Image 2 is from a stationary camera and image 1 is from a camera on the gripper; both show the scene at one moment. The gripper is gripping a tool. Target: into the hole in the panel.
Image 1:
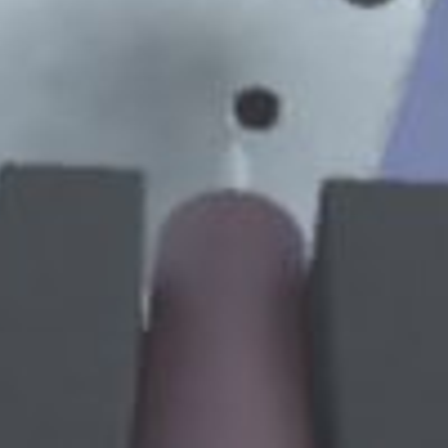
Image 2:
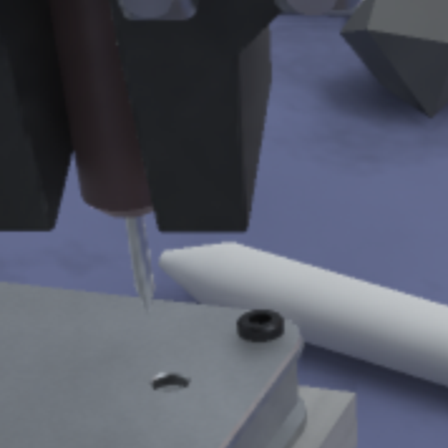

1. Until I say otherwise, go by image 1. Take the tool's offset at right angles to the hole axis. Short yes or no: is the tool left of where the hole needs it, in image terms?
Yes
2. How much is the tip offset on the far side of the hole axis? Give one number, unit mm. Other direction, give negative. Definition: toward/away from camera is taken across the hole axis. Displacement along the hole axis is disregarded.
-1.2
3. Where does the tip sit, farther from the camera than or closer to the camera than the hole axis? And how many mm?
1.2 mm closer
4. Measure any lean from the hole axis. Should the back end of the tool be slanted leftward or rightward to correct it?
It should be slanted rightward.
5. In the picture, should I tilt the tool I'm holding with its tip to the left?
Yes
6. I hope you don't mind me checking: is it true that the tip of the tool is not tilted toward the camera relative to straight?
No
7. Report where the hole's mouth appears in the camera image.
[256, 111]
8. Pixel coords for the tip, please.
[235, 140]
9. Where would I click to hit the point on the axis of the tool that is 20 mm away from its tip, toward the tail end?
[229, 285]
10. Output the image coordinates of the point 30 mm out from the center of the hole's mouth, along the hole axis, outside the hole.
[269, 288]
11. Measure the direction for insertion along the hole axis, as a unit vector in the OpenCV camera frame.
[0.05, -0.35, 0.94]
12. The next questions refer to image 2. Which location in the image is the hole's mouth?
[169, 382]
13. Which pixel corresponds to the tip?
[148, 312]
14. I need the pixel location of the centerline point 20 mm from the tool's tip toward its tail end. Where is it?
[125, 156]
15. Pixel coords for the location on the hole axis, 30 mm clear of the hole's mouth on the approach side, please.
[149, 137]
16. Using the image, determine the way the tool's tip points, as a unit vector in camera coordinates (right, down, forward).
[0.14, 0.87, 0.48]
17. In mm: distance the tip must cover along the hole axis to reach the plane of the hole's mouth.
8.3 mm
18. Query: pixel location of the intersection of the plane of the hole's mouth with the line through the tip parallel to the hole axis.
[154, 377]
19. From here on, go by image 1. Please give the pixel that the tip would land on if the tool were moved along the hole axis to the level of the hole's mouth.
[233, 100]
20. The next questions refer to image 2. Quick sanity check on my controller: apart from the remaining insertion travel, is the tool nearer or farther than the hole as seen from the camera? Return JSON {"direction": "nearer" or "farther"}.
{"direction": "farther"}
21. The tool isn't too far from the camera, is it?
Yes, it is.
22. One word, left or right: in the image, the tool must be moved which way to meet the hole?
right
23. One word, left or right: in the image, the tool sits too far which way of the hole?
left
